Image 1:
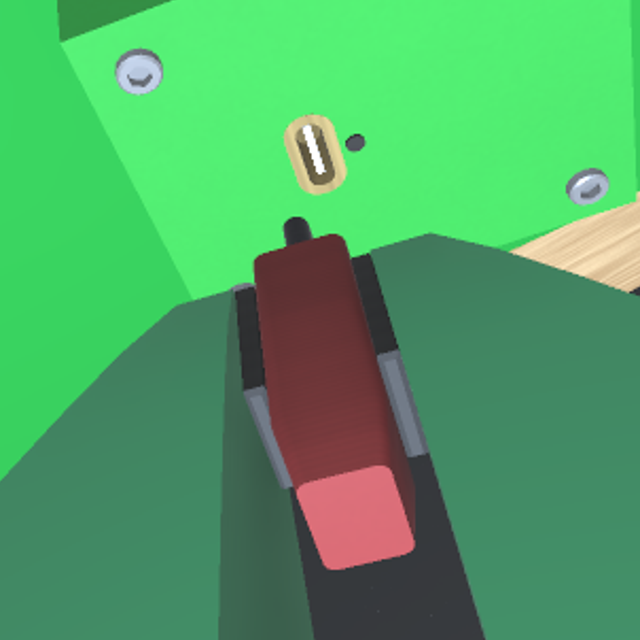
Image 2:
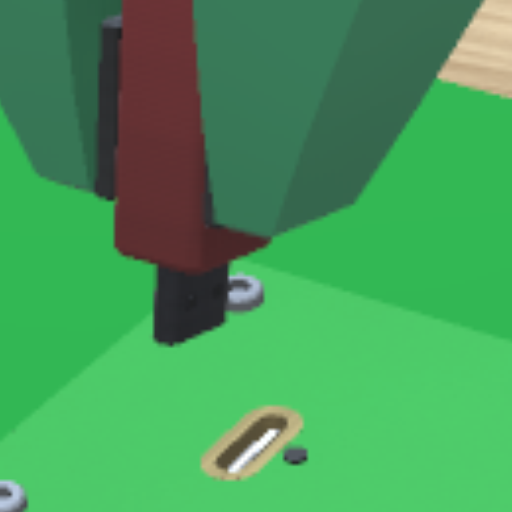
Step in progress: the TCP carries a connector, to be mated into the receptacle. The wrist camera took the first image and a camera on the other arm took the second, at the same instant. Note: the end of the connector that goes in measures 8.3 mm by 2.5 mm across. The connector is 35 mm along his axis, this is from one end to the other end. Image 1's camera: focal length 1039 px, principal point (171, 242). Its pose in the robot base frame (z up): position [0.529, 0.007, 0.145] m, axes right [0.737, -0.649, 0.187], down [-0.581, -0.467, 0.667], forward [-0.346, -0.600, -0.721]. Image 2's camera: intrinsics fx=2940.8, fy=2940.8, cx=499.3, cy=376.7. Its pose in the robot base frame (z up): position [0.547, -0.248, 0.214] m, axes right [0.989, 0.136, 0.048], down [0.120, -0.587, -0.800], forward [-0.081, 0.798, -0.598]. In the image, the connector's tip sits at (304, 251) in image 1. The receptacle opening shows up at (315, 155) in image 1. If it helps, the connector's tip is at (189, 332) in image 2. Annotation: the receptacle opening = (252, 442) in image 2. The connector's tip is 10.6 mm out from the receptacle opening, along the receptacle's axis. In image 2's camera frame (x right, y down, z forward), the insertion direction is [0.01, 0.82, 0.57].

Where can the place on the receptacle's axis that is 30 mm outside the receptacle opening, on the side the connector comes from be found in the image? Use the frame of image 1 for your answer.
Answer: (395, 387)

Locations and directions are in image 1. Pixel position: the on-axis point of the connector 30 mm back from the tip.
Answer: (346, 467)

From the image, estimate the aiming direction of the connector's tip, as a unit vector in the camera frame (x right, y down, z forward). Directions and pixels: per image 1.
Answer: [0.01, -0.51, 0.86]

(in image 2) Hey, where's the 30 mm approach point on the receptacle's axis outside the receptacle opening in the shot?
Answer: (227, 123)

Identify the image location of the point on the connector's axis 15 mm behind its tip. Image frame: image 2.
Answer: (198, 151)

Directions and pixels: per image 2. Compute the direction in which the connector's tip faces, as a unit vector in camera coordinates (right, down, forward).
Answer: [-0.08, 0.93, 0.35]

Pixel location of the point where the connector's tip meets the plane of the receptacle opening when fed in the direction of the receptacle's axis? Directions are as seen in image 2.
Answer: (199, 439)

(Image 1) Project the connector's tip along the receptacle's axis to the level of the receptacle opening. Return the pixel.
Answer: (282, 179)

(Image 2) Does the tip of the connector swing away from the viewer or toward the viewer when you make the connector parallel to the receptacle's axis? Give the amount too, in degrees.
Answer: Away, 14 degrees

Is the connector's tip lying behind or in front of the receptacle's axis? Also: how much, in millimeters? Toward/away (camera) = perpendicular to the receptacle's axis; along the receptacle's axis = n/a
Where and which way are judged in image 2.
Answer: Behind, 1.0 mm

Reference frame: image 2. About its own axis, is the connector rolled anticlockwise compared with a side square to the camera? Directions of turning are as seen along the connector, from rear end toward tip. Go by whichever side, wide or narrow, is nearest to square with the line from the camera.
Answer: No

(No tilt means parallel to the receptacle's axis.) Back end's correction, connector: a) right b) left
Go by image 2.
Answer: b

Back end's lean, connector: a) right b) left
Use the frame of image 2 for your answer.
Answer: a
